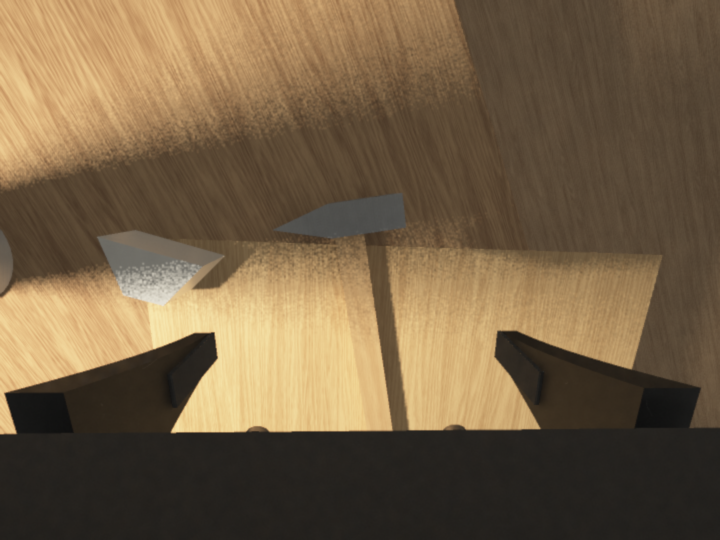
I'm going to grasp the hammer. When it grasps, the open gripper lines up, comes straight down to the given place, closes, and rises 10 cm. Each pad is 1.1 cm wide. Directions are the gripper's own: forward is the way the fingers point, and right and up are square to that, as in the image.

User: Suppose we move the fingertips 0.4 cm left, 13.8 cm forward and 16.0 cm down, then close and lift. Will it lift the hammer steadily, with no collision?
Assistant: No

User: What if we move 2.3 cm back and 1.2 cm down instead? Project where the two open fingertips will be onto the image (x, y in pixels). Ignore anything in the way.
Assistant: (190, 415) and (521, 412)

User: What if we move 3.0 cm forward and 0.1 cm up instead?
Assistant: (244, 312) and (468, 311)

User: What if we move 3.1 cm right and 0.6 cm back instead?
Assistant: (296, 352) and (586, 350)

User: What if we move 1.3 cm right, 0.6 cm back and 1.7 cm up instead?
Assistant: (242, 307) and (545, 306)

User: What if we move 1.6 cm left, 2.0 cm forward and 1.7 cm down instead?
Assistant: (204, 359) and (436, 358)

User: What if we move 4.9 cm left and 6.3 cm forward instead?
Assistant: (177, 293) and (361, 292)

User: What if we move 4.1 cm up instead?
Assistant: (203, 234) and (507, 233)

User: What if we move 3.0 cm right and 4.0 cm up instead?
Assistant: (293, 237) and (594, 236)
